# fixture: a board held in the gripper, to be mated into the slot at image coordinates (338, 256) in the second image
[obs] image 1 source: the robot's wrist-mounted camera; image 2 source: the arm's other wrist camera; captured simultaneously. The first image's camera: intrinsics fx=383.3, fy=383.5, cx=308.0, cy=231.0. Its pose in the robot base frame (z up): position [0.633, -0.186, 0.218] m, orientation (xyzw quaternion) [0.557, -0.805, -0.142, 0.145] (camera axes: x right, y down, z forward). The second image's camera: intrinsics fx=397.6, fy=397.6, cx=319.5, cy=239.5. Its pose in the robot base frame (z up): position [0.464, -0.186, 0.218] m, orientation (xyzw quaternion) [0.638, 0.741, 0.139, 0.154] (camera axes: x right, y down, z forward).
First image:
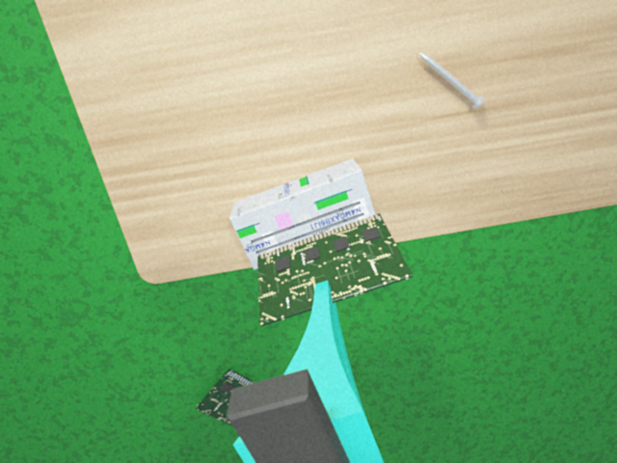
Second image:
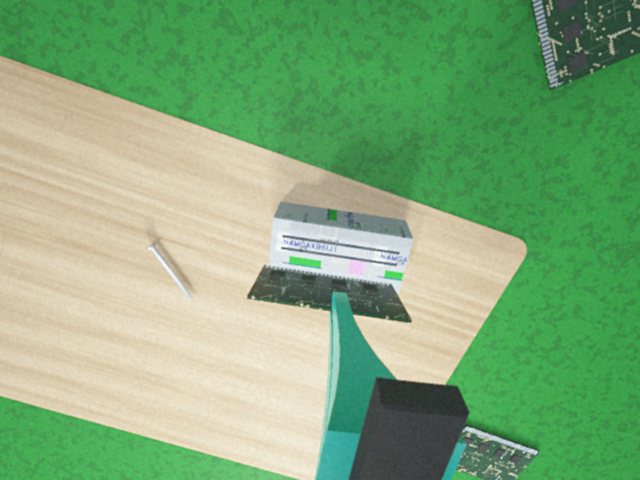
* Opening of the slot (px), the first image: (305, 222)
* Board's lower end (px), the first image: (318, 235)
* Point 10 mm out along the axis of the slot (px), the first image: (306, 229)
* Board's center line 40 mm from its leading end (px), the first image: (333, 293)
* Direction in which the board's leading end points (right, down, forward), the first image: [-0.13, -0.57, 0.81]
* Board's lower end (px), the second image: (327, 275)
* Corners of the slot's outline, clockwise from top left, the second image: (282, 246), (396, 263), (395, 266), (281, 249)
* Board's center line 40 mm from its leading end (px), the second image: (329, 305)
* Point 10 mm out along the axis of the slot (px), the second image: (338, 265)
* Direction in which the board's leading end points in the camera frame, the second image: [0.00, -0.20, 0.98]
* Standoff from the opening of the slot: 22 mm
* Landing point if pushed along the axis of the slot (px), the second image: (329, 255)
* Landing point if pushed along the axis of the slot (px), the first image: (314, 218)
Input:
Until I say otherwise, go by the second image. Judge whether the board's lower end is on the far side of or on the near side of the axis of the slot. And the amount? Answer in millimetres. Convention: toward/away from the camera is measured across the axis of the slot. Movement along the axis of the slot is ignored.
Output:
0 mm
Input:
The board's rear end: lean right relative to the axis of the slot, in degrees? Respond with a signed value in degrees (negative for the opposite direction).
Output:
2
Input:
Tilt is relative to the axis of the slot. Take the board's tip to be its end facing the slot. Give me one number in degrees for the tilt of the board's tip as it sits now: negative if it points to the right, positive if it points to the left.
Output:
+2°
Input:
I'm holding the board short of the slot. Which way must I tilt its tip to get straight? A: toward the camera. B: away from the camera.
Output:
A
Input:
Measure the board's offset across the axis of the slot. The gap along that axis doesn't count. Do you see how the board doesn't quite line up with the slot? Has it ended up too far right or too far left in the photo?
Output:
It's ended up too far left.
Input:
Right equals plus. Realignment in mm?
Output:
5 mm
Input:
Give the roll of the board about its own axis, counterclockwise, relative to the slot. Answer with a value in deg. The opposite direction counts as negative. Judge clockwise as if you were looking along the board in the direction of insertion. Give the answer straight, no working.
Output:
-1
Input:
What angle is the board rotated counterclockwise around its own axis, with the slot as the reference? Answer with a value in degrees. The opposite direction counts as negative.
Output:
-1
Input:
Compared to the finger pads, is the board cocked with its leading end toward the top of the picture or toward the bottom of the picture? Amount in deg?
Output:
Down, 12°
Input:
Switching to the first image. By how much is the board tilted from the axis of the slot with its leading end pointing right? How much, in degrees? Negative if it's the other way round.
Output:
-1
